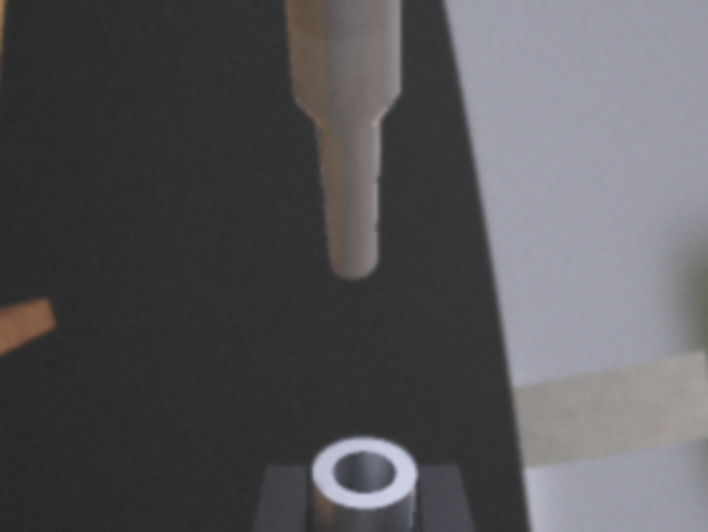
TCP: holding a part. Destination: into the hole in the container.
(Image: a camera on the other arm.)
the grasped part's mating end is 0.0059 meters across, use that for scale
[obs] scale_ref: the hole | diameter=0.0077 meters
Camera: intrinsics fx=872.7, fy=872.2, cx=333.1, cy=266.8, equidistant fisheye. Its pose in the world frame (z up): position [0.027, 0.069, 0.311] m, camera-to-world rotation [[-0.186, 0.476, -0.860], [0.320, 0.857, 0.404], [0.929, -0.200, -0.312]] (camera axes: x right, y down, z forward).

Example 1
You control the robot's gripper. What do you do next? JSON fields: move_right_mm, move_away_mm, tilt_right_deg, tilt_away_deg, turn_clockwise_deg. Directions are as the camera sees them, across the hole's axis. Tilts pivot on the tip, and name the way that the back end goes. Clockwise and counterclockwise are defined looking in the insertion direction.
{"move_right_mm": 1.8, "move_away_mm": -3.2, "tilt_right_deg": 2, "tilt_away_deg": 15, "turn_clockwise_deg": 0}
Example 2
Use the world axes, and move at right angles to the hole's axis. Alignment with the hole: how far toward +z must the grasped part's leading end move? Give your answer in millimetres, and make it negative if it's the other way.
2.1
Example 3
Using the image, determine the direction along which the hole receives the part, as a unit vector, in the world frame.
[0.00, 0.95, -0.33]
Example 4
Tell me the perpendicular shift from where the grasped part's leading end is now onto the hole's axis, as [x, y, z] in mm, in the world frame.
[2.9, 0.7, 2.1]
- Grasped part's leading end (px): (353, 262)
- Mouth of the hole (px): (364, 471)
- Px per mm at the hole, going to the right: 8.3
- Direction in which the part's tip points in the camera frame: [0.04, 0.72, 0.69]
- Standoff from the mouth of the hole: 26.8 mm
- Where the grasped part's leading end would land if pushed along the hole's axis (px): (350, 454)
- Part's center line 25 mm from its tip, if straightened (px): (355, 30)
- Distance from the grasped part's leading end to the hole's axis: 3.6 mm
